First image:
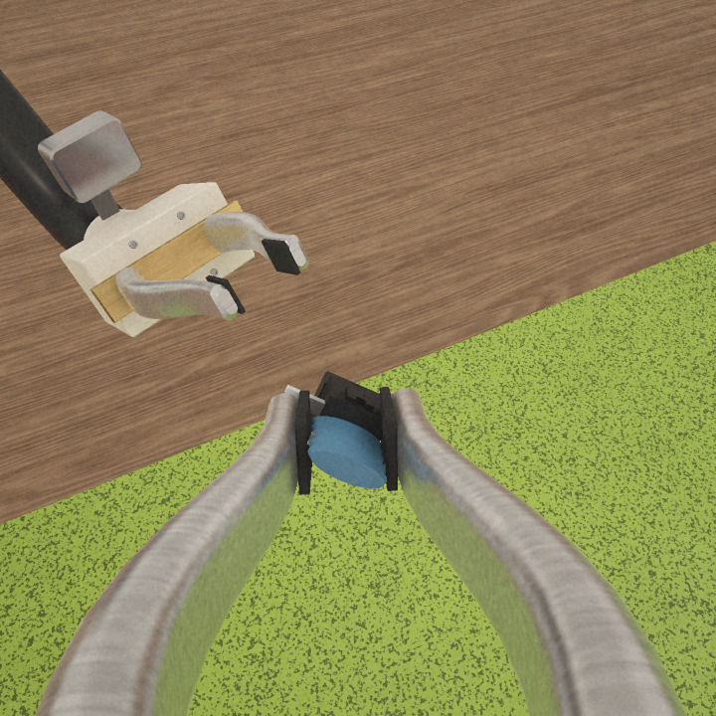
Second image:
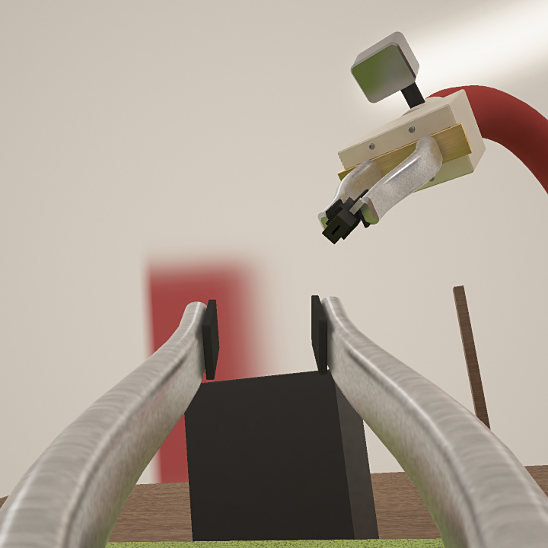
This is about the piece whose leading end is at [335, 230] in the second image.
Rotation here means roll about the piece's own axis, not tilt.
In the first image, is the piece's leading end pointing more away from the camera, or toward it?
Away
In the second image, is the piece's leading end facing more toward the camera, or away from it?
Toward
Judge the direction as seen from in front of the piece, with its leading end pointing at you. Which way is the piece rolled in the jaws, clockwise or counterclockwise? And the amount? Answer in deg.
Counterclockwise, 27°
